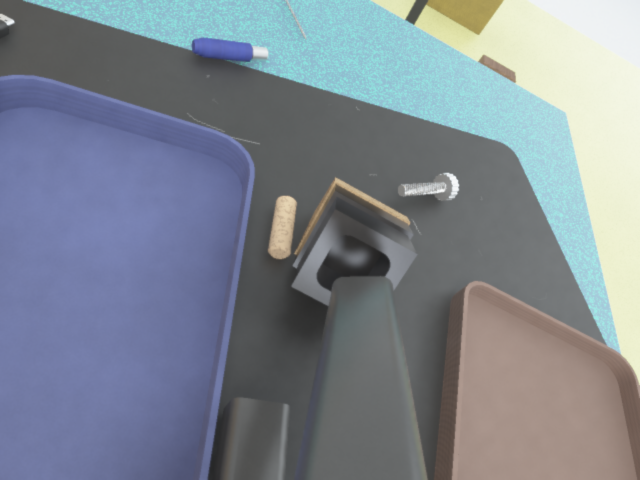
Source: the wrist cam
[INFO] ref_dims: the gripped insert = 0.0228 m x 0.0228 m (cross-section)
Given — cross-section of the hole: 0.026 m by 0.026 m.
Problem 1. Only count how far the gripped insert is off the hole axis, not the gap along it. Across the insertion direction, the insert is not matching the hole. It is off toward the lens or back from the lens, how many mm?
Back from the lens, 6.8 mm.
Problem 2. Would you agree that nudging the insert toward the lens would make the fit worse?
No
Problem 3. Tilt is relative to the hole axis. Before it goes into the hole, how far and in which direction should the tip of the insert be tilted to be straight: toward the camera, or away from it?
2° toward the camera
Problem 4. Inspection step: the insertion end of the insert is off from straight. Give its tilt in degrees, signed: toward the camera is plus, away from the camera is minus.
-2°
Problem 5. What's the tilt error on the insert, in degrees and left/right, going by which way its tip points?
2° right
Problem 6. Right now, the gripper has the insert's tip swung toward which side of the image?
Right
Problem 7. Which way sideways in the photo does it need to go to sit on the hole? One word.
left
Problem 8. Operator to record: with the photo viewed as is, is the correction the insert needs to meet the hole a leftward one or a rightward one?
Leftward
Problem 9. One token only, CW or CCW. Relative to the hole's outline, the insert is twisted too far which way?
CCW
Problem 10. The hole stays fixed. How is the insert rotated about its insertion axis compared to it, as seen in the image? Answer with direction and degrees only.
counterclockwise 32 degrees
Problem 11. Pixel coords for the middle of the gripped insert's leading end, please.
(363, 304)
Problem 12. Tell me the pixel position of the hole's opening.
(353, 270)
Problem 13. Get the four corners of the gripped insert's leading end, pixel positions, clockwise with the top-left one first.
(331, 277), (393, 276), (393, 332), (334, 332)
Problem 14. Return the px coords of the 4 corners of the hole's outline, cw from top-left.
(341, 230), (396, 259), (364, 309), (311, 281)
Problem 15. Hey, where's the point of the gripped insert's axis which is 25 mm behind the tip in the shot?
(362, 336)
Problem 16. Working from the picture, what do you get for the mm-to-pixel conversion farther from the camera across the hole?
2.2
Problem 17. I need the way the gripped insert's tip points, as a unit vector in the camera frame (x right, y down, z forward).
[0.10, -0.26, 0.96]
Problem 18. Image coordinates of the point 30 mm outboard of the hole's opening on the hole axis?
(354, 300)
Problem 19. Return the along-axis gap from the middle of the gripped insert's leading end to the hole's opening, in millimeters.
19.3
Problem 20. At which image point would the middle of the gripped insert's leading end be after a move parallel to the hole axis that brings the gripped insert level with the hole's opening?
(361, 285)
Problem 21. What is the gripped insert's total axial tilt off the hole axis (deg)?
3
